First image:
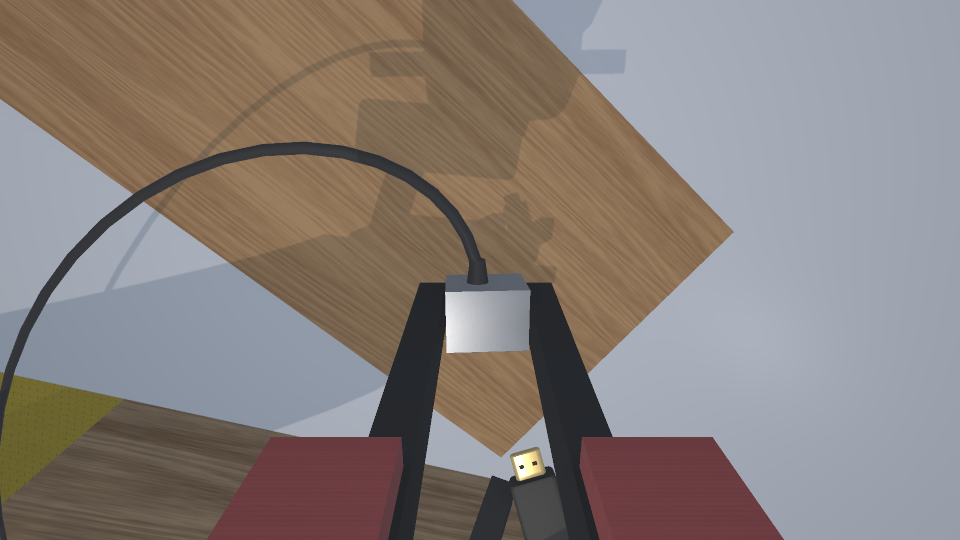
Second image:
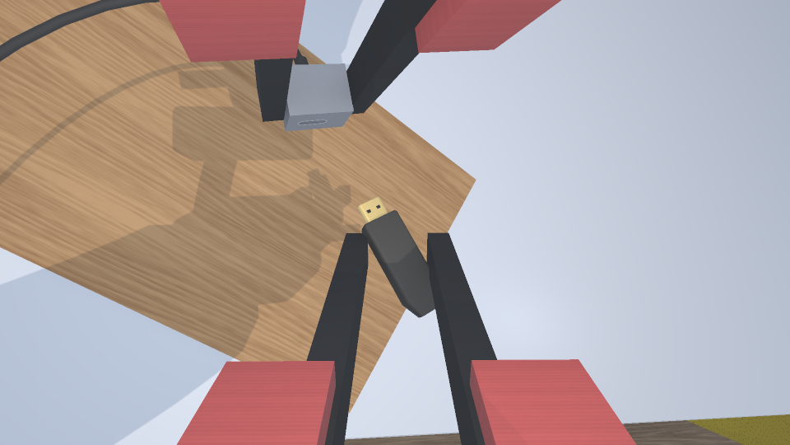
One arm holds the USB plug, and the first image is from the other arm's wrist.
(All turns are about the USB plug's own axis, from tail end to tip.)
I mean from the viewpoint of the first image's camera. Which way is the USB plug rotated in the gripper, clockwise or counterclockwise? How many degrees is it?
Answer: 16 degrees counterclockwise
